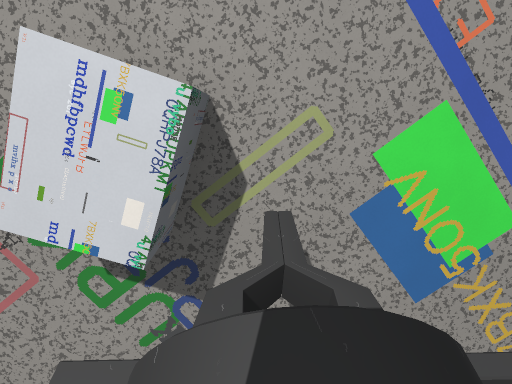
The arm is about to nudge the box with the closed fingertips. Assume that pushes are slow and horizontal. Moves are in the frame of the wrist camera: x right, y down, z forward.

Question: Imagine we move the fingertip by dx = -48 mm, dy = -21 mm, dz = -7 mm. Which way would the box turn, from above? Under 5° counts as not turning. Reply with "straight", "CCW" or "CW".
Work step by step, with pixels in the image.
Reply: The push goes from (276, 228) to (144, 171).
In the image, it goes mostly left.
The center of mass is at (115, 153). Projected to the push's height, it's at (108, 155).
The push's line passes through the center of mass.
Pushing left, through the center of mass, slides it with almost no turn.
Answer: straight

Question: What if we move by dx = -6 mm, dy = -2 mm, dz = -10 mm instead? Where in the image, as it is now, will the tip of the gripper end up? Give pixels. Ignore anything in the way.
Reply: (263, 225)

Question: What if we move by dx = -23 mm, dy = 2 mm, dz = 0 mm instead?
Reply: (217, 232)

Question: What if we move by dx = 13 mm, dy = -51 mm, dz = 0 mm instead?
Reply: (311, 94)

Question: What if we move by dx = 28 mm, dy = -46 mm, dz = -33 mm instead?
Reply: (388, 74)

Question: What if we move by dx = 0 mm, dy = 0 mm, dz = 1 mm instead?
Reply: (276, 227)
